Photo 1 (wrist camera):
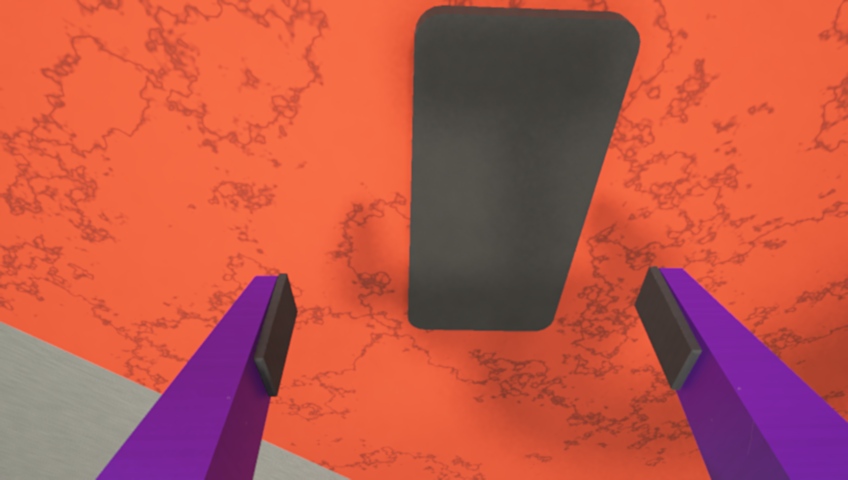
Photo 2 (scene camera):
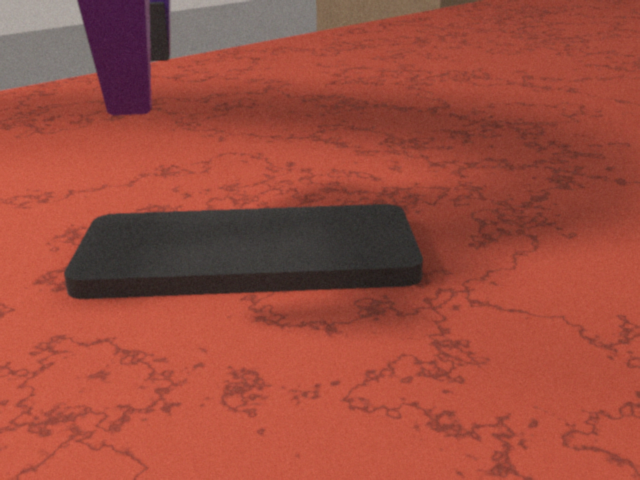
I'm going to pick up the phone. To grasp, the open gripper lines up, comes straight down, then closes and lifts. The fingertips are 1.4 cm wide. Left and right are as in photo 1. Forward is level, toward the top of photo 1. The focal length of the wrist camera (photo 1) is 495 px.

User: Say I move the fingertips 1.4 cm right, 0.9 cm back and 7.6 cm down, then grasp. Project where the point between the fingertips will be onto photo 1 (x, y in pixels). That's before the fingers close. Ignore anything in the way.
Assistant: (487, 159)

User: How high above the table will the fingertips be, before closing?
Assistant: 1.4 cm

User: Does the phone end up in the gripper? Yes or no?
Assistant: No

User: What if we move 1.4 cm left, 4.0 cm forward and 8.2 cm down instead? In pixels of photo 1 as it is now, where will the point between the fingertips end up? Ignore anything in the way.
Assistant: (412, 20)

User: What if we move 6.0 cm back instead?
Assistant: (456, 414)
